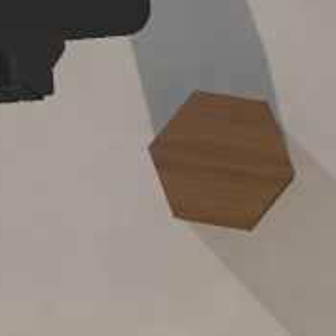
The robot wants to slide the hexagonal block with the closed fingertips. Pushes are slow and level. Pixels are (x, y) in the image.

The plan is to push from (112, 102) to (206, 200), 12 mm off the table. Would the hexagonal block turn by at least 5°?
Yes
